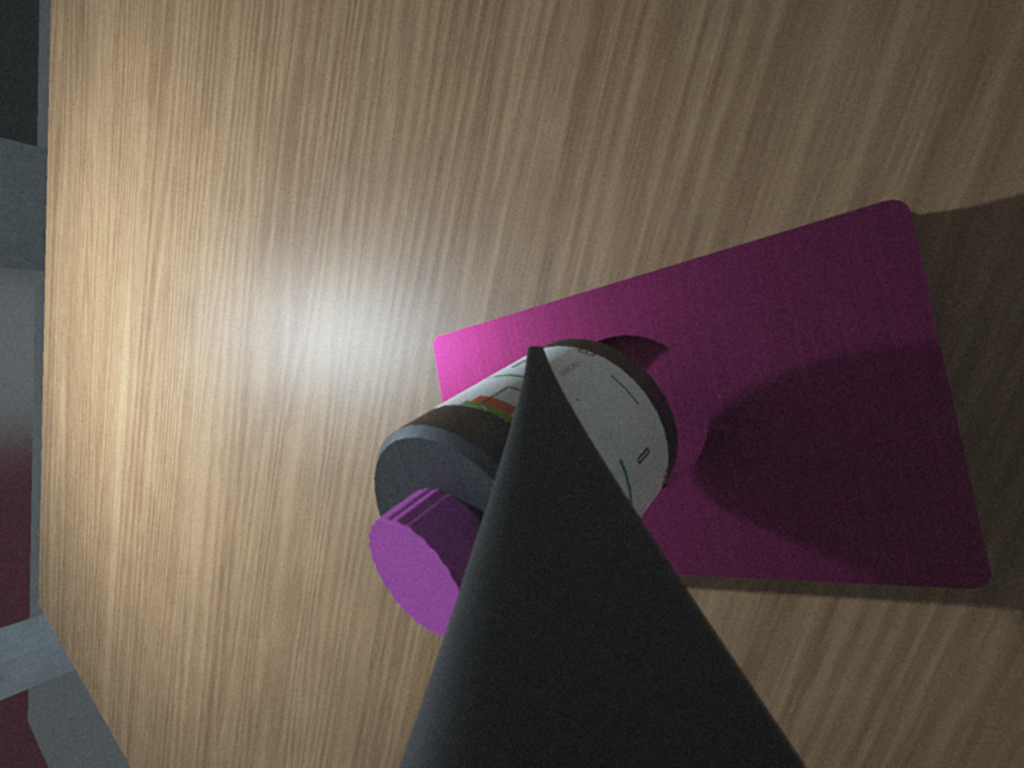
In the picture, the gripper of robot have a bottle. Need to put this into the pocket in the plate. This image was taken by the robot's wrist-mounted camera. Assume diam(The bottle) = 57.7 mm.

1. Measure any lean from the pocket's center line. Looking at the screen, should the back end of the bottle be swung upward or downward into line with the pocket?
upward
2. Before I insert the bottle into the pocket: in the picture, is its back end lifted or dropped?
Dropped
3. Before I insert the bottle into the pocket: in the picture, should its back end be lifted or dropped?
Lifted
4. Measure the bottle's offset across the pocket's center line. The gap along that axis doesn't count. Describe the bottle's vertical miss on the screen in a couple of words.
Too far up
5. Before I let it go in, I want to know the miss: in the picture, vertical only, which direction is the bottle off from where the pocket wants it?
Up
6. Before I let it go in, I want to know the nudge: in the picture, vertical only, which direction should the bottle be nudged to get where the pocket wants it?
Down
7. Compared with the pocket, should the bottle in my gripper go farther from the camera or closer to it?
It should go farther from the camera.
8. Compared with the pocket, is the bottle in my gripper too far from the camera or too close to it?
It's too close to the camera.
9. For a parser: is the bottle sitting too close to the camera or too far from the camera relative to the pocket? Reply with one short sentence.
It is too close to the camera.
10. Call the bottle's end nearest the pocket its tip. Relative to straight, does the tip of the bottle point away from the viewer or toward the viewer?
toward
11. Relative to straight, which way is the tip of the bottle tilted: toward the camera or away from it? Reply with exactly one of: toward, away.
toward
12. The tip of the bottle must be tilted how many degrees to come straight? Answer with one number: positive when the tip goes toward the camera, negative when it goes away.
-11°
